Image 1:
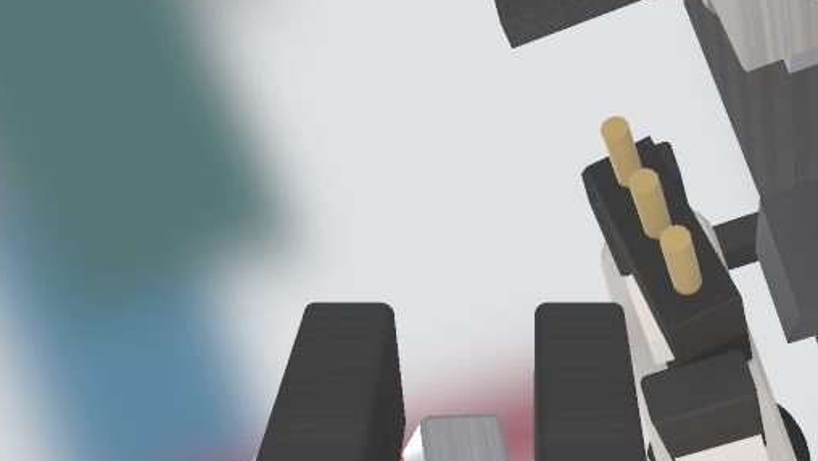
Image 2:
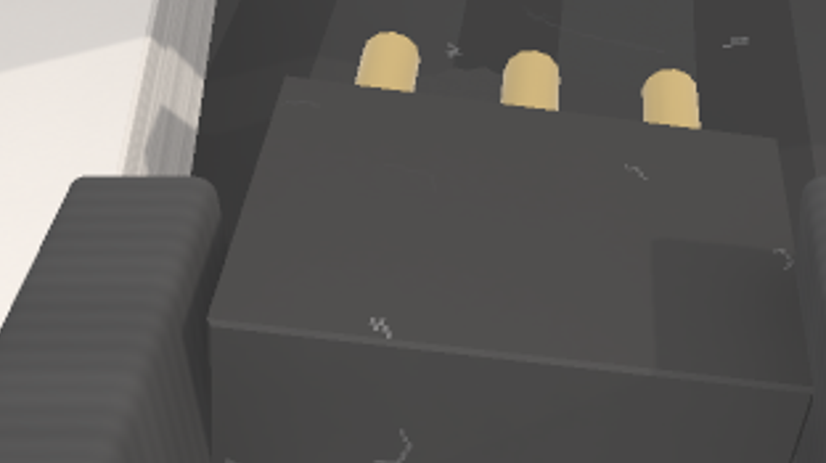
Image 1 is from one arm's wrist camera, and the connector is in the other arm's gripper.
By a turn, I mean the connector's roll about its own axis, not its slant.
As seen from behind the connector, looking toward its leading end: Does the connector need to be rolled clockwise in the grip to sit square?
no
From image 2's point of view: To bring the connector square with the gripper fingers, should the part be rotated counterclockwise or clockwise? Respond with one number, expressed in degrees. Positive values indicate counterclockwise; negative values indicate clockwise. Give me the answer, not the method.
9
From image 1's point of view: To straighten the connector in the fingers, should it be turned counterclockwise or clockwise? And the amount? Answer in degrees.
clockwise, 9°
